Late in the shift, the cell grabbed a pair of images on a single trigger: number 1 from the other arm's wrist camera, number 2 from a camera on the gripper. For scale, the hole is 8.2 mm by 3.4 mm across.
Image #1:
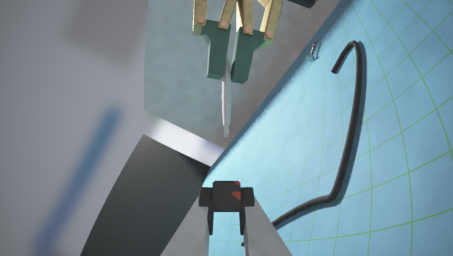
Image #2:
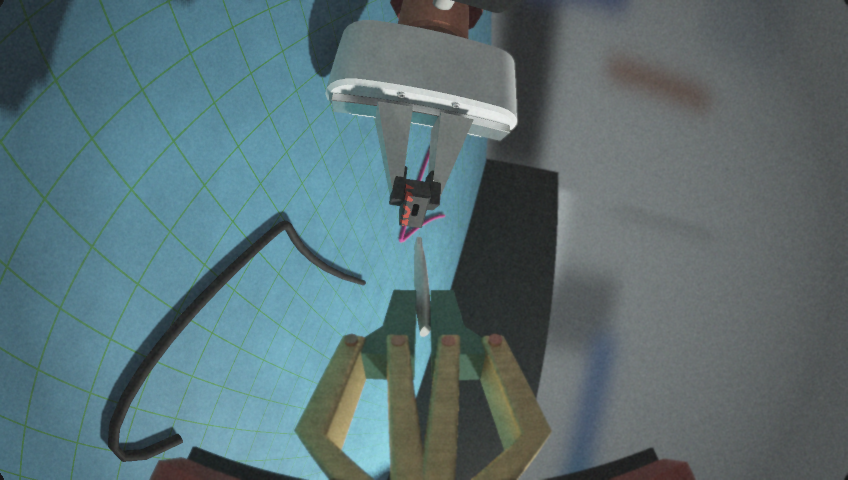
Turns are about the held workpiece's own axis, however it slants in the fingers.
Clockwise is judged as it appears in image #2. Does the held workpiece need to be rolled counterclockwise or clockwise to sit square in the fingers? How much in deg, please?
counterclockwise, 13 degrees
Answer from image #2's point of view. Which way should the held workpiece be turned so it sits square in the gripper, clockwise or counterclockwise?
counterclockwise
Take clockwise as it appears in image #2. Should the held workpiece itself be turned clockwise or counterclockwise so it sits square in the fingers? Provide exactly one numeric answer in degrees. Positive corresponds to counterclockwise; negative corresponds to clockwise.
13
